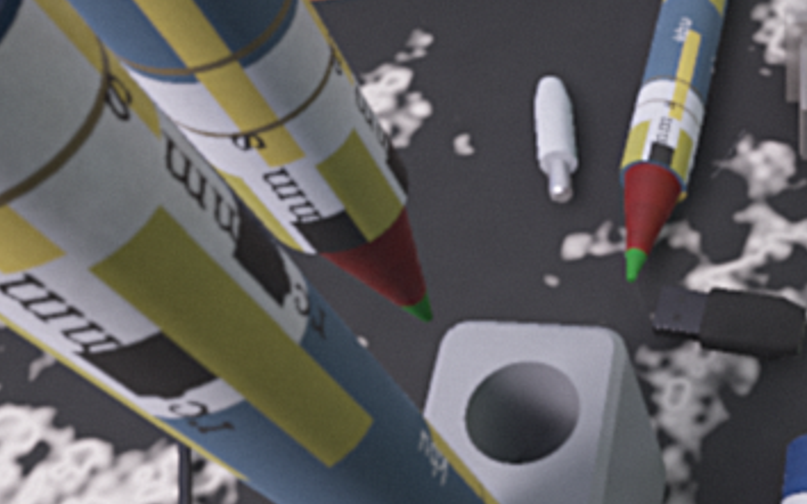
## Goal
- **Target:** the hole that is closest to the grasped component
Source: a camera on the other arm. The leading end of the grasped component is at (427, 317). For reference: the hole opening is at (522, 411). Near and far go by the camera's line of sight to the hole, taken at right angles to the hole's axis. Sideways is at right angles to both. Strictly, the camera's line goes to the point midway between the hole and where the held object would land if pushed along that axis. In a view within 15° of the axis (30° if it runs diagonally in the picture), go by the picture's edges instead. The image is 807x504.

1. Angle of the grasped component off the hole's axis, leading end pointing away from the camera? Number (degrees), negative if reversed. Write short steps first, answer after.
If it were straight, the grasped component would be seen about 39° from end-on
It's seen about 36° from end-on
Its tail end leans 39 - 36 = 3° toward the camera, so its leading end points away from the camera
Answer: 3
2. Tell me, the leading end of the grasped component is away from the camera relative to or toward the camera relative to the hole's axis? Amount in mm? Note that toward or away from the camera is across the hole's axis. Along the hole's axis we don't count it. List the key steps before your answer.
Leading end at (427, 317), hole at (522, 411)
Gap along the axis ≈ 22.3 mm
Pushed straight in, it lands at (477, 389)
Its miss has a component of 42.6 px away from the camera
Scale that way ≈ 5.08 px/mm
Offset = 42.6 / 5.08 = 8.4 mm
Answer: away, 8.4 mm
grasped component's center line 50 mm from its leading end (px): (233, 50)
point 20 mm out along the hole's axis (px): (484, 350)
